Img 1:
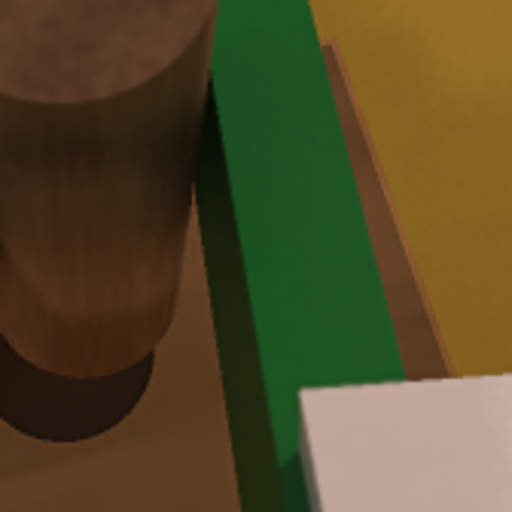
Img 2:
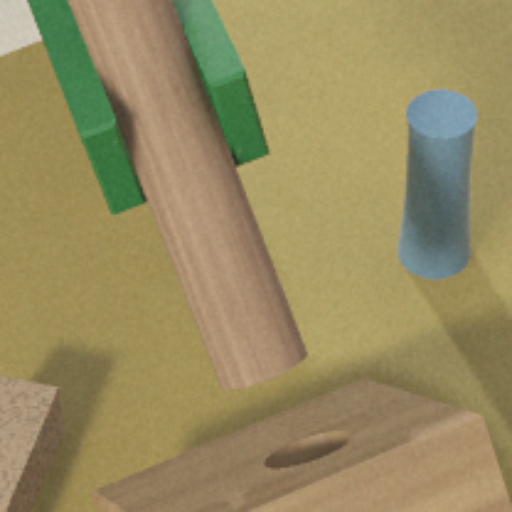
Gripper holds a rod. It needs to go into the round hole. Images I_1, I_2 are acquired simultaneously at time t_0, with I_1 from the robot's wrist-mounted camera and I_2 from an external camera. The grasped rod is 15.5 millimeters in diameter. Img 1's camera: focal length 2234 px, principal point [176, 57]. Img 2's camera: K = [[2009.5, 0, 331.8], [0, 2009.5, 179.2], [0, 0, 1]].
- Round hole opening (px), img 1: [64, 351]
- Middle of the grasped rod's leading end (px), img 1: [83, 282]
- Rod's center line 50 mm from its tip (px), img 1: [71, 108]
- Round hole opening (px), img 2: [308, 449]
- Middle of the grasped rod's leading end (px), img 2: [264, 369]
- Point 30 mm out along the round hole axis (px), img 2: [252, 282]
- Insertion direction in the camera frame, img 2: [0.30, 0.94, 0.14]
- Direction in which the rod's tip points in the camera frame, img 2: [0.35, 0.93, 0.15]
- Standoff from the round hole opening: 16.0 mm
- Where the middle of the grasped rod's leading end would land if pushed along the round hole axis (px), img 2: [293, 458]
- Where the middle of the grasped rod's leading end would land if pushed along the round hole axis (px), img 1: [95, 318]
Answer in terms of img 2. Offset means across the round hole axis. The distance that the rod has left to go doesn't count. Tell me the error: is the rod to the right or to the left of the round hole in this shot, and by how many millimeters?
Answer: To the left, 2.8 millimeters
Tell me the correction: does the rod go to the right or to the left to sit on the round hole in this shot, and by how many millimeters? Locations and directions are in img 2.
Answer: To the right, 2.8 millimeters
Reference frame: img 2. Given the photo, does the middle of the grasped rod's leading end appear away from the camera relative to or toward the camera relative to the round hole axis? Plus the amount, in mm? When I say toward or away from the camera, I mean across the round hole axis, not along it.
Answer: Toward, 2.8 mm
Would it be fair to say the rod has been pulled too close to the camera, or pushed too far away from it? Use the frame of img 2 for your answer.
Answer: pulled
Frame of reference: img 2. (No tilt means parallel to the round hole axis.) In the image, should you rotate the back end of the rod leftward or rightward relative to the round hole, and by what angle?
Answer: Rightward, 3°
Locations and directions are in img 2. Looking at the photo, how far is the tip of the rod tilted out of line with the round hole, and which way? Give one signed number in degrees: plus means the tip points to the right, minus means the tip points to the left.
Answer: 3°
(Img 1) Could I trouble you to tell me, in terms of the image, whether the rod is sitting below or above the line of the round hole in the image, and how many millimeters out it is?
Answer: Above, 2.9 mm
